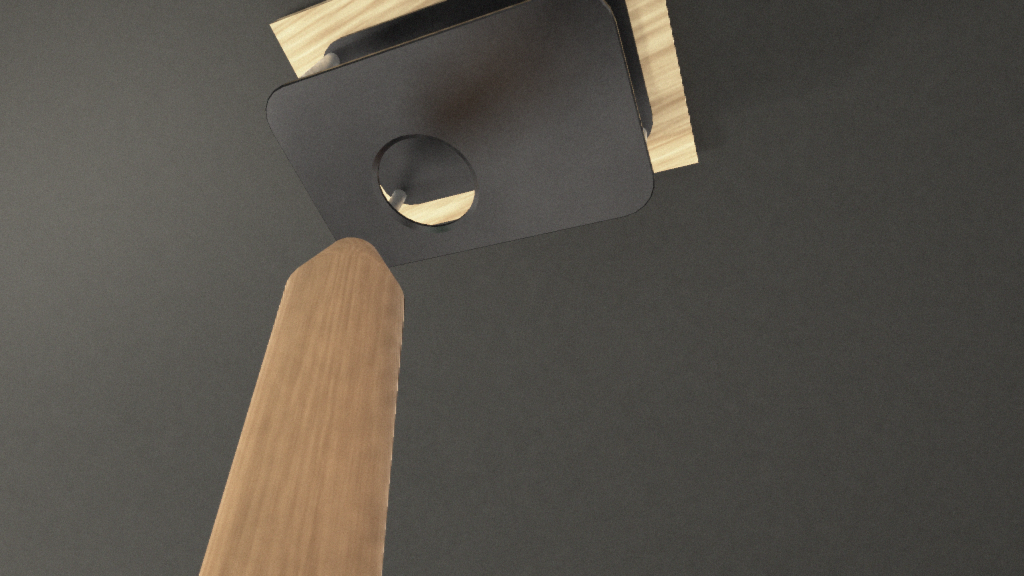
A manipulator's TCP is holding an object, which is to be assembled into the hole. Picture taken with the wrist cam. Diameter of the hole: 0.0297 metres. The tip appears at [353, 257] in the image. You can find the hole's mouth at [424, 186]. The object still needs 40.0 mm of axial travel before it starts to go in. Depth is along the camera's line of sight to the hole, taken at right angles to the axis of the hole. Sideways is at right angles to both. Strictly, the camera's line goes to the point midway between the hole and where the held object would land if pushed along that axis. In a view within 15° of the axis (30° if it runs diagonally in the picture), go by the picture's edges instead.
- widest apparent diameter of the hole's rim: 102 px
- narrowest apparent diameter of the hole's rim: 84 px
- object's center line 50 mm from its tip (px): [322, 421]
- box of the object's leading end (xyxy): [328, 237, 379, 276]
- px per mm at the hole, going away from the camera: 2.8
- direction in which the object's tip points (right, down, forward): [-0.06, -0.66, 0.75]
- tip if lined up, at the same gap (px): [382, 263]
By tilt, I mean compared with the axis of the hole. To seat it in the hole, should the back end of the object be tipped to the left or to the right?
left
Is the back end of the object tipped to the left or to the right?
right
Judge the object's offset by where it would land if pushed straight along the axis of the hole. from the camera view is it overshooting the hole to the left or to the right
to the left
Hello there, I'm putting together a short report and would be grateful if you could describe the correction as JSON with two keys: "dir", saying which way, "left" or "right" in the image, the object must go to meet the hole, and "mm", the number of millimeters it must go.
{"dir": "right", "mm": 6.8}
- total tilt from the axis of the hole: 13 degrees
